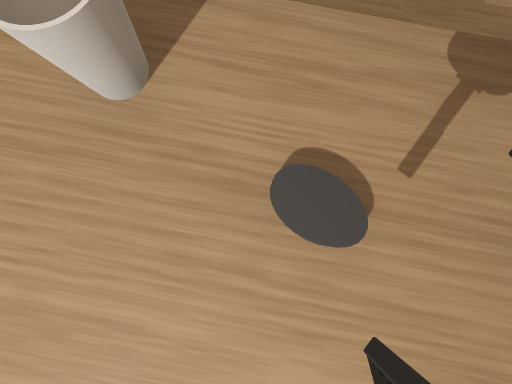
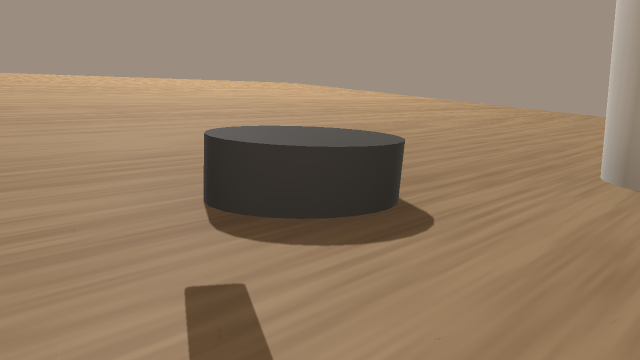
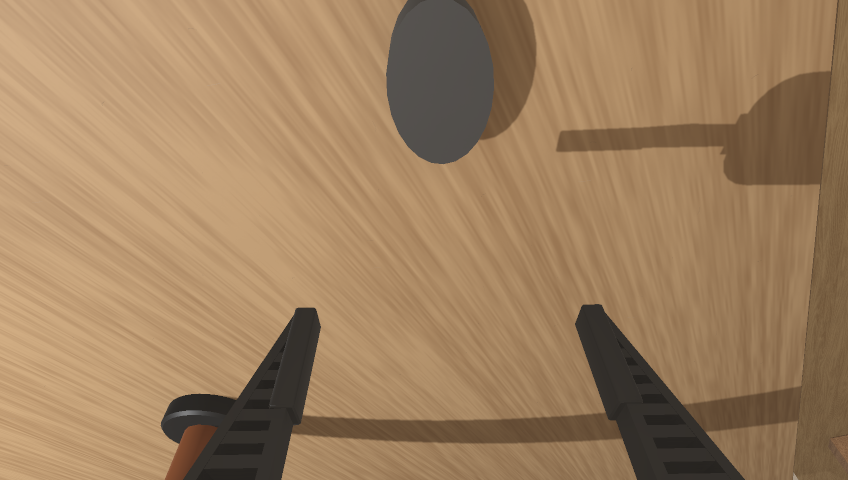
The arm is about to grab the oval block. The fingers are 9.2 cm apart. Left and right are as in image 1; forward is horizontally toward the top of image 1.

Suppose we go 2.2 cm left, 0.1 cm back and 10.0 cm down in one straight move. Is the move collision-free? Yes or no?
Yes
